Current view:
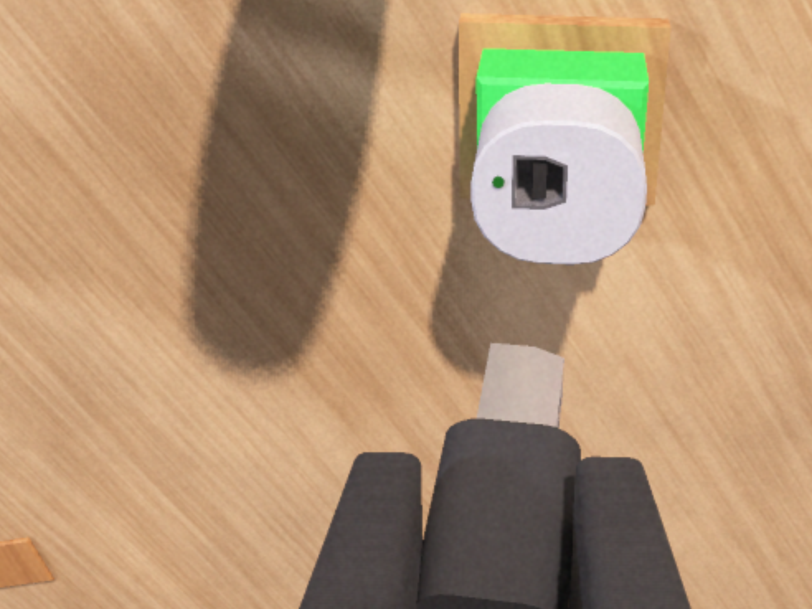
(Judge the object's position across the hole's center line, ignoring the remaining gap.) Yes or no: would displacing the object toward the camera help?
No
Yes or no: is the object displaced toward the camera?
Yes
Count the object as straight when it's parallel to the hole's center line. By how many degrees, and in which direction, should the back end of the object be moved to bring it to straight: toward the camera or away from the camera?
11°, toward the camera
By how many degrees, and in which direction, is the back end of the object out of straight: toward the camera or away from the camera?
11°, away from the camera
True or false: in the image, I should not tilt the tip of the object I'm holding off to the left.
False
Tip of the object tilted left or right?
Right
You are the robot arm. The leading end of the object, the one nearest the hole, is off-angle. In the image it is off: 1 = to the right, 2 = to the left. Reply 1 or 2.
1
